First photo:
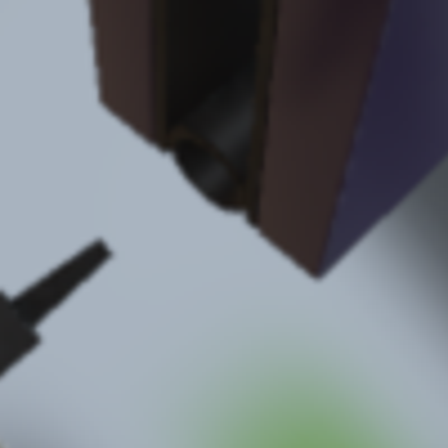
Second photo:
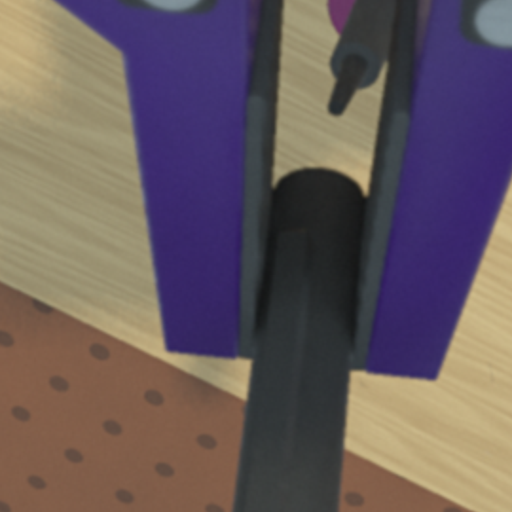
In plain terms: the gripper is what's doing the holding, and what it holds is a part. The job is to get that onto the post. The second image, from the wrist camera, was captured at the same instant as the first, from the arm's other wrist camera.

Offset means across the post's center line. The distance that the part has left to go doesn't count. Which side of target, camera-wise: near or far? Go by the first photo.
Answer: Far.

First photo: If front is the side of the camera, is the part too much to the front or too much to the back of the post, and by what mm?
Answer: Too much to the back, 4 mm.

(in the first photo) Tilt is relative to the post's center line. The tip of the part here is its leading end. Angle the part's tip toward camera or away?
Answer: away

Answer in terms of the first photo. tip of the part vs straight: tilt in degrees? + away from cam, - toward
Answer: -20°

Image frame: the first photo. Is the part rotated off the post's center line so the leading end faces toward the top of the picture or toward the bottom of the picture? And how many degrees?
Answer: down, 3°
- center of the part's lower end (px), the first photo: (205, 172)
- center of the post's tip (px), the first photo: (107, 246)
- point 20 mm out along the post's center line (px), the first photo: (290, 100)
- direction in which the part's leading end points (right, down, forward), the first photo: [-0.67, 0.62, -0.41]
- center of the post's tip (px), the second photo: (335, 108)
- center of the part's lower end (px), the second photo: (319, 194)
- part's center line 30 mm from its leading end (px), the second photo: (292, 450)
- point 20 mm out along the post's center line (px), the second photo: (288, 212)
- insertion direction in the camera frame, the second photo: [0.24, -0.64, 0.73]
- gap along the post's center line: 11 mm
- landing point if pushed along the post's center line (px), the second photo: (342, 140)
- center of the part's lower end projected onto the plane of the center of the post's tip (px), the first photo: (110, 248)

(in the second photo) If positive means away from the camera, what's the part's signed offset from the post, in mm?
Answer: +3 mm

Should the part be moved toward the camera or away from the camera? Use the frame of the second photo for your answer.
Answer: toward the camera

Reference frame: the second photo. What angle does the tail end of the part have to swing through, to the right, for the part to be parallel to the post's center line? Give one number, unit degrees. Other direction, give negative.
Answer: -14

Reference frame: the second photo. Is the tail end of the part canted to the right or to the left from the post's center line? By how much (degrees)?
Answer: right, 14°
